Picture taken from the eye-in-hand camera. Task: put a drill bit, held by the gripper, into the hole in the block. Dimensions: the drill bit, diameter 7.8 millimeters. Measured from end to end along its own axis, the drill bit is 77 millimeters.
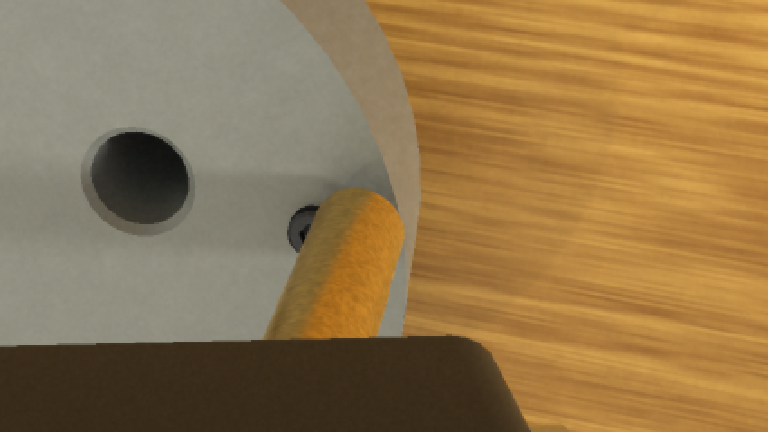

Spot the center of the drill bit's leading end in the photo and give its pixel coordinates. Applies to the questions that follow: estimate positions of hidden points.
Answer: (360,225)

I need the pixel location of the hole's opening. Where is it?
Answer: (137,182)

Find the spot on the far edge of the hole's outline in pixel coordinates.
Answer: (121,223)

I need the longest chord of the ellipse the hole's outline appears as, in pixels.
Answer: 102 px

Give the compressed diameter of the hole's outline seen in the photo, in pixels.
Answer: 88 px

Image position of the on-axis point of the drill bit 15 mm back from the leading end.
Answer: (331,307)

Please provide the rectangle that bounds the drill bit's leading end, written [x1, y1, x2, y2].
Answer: [325, 193, 395, 258]

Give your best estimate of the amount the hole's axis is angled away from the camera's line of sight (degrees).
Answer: 30°

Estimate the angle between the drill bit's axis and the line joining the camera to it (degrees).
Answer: 27°

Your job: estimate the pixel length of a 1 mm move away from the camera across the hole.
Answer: 9.4

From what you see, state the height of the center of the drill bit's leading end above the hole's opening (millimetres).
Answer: 1.8 mm

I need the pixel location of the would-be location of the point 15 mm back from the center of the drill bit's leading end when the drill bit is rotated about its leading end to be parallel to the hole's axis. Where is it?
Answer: (339,315)

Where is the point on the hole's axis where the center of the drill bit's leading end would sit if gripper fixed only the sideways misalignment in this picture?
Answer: (132,190)

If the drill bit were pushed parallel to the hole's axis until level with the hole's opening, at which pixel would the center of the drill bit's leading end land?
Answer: (362,216)

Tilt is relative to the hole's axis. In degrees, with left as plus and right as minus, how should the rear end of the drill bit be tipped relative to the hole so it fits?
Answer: -3°
